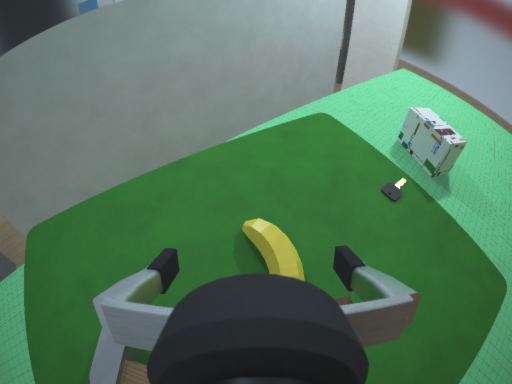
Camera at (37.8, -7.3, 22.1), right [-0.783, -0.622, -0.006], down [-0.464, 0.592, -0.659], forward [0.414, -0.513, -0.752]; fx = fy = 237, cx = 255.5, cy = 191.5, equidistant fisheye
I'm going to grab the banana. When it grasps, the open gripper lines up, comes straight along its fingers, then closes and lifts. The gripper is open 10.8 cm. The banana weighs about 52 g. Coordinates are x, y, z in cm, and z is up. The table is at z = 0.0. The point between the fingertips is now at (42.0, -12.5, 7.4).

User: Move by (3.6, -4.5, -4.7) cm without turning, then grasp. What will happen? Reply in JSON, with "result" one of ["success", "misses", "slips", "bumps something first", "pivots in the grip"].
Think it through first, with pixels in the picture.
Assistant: Open fingertips: (200, 227) and (310, 225)
Their height above the table: 2.7 cm
Way in: clear.
The fingers overlap it by 1.0 cm from their tips.
They meet a corner or a slope.
That's too steep for friction to hold.
Answer: {"result": "slips"}
